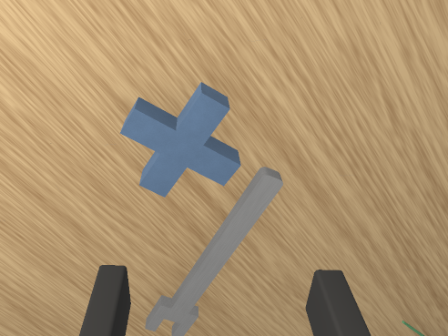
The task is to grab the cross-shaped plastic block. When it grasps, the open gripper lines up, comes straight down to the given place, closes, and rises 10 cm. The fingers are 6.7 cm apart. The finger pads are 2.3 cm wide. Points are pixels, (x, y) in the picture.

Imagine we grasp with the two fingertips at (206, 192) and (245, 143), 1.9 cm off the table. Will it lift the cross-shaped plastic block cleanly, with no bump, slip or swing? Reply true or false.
true
